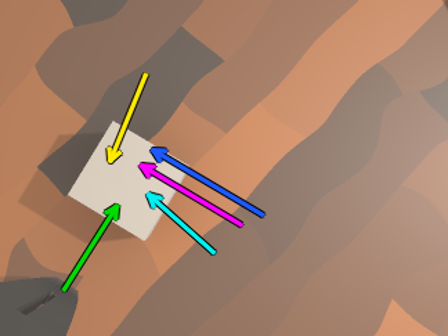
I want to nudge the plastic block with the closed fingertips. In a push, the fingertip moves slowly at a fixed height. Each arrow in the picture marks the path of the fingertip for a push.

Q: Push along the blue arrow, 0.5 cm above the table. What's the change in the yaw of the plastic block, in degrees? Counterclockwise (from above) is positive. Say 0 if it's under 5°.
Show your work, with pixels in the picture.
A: The push goes from (262, 214) to (153, 150).
In the picture, it goes mostly left.
The center of mass is at (132, 181).
The push's line passes above the center of mass.
Pushing left, above the center of mass, turns it counterclockwise.
Answer: 47
